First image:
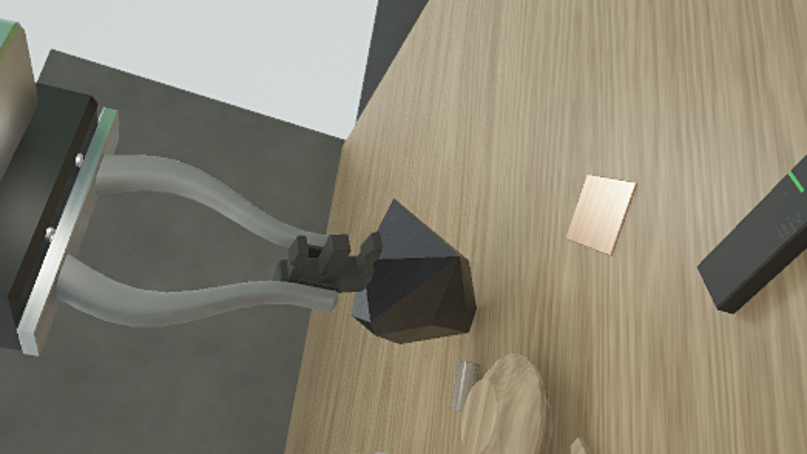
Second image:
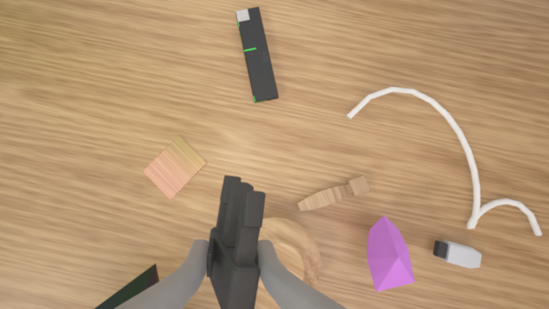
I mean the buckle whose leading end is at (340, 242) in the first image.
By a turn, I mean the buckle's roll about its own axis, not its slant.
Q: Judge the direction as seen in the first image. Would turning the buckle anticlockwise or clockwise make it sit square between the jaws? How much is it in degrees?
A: clockwise, 15.9°

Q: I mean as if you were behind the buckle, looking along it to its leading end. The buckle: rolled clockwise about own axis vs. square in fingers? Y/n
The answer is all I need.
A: yes

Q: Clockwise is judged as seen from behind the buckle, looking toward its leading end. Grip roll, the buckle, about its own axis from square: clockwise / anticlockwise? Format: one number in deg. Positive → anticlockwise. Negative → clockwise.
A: -15.9
